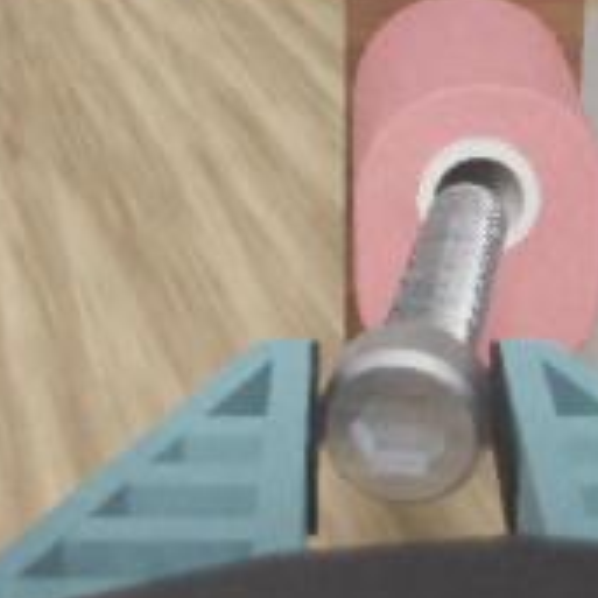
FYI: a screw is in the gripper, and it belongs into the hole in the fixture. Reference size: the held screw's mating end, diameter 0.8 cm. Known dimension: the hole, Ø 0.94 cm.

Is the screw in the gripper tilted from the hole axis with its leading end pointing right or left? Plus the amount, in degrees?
right, 9.6 deg
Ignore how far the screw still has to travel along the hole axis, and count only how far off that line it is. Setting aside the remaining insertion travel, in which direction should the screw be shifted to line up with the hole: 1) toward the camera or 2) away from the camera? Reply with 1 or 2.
2
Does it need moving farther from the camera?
Yes.
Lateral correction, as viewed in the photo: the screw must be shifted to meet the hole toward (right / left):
Right
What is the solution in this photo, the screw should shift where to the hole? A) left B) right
B
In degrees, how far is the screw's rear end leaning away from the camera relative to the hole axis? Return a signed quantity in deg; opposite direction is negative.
-3.3
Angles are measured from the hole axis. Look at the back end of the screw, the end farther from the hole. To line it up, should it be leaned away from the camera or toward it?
Away
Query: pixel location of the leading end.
[467, 222]
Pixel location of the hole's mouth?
[478, 200]
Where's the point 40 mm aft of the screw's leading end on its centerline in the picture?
[406, 411]
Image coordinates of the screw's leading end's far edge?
[474, 260]
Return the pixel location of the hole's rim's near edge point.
[471, 157]
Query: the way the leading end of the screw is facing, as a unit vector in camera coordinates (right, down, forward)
[0.17, -0.34, 0.92]
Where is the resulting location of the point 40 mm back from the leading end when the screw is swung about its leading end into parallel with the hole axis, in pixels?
[501, 427]
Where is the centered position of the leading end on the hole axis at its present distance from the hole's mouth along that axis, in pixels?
[490, 261]
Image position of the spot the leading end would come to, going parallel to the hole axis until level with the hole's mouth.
[457, 163]
